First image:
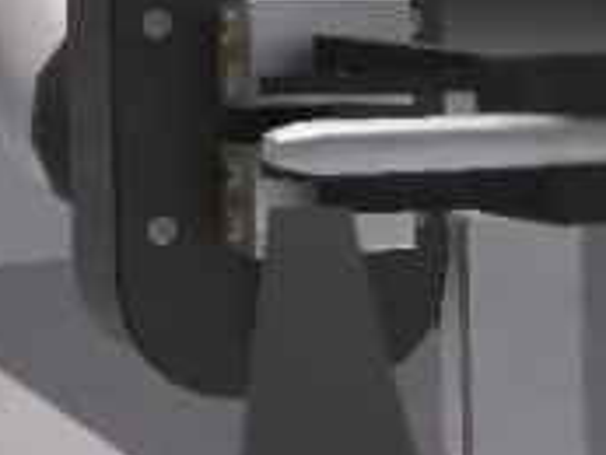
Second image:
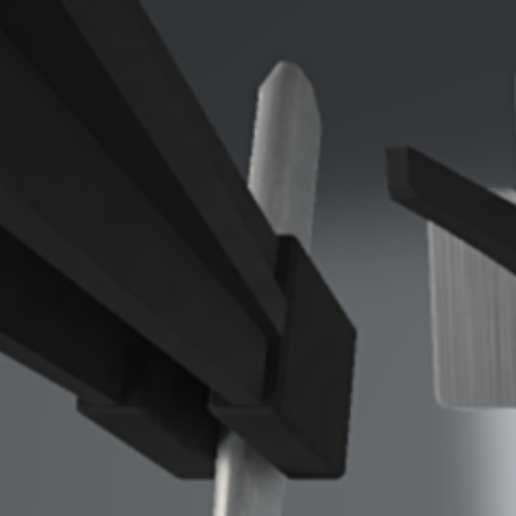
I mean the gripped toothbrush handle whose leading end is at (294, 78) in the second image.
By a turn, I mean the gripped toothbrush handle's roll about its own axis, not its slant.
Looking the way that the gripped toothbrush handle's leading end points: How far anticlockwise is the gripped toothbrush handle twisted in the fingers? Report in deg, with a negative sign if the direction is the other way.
5.2
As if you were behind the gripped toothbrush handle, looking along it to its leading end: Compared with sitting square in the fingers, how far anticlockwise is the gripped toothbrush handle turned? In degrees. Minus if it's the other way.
5.2
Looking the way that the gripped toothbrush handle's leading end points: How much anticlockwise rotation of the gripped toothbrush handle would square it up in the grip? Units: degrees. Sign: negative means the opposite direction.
-5.2
